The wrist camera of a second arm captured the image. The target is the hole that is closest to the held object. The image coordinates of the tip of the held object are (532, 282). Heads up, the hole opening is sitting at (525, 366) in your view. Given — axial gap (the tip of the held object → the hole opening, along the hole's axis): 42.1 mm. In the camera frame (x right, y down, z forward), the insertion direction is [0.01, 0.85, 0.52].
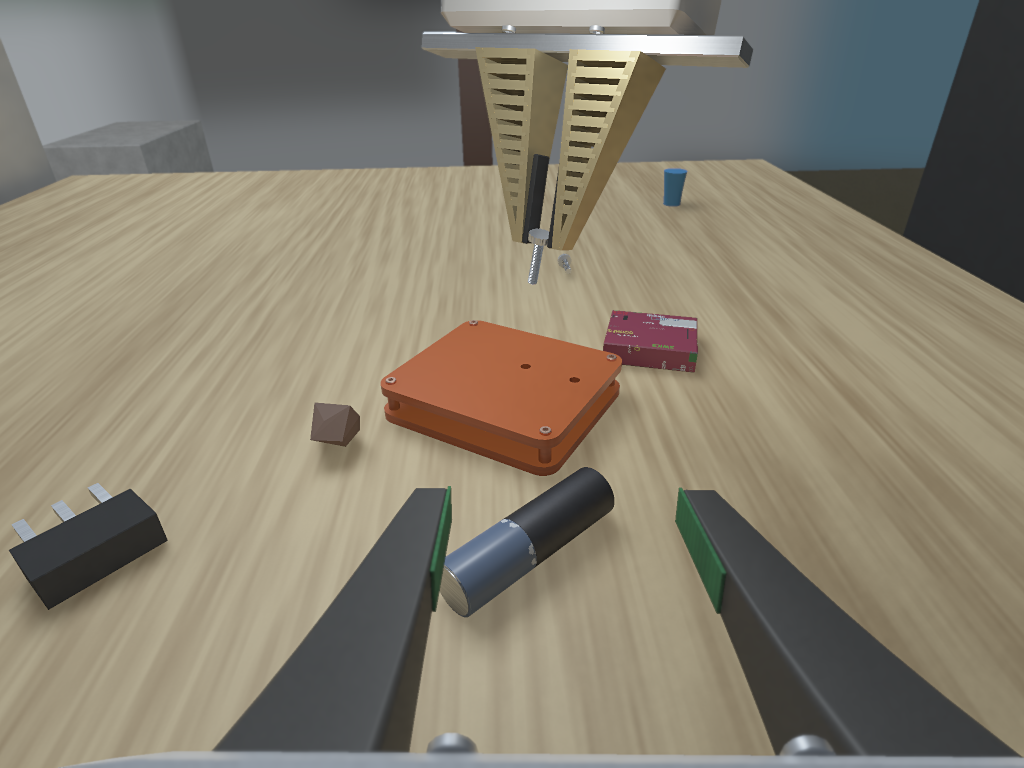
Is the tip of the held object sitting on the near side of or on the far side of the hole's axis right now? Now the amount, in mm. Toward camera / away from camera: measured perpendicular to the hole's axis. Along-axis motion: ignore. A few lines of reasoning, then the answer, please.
Leading end at (532, 282), hole at (525, 366)
Gap along the axis ≈ 42.1 mm
Pushed straight in, it lands at (532, 371)
Its miss has a component of 4.8 px to the near side
Scale that way ≈ 1.12 px/mm
Offset = 4.8 / 1.12 = 4.3 mm
=> 4.3 mm to the near side
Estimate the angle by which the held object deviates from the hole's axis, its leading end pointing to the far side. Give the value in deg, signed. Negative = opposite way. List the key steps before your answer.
If it were straight, the held object would be seen about 68° from end-on
It's seen about 62° from end-on
Its top leans 68 - 62 = 6° to the near side, so its leading end points to the far side
=> 6
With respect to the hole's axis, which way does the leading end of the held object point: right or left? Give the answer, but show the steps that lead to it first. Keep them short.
Leading end at (532, 282)
20 mm back along its center line: (540, 237)
If it were straight, that would be at (532, 234)
The difference has a component of 7.8 px right
At about 2.55 px/mm, that's 7.8 / 2.55 = 3.1 mm
Its top leans asin(3.1 / 20) = 9° that way, so its leading end points left
=> Left
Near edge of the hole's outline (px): (525, 369)
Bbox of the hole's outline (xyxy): [520, 363, 530, 369]
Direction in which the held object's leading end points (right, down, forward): [-0.14, 0.78, 0.62]
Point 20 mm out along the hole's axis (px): (525, 326)
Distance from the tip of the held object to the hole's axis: 5.1 mm
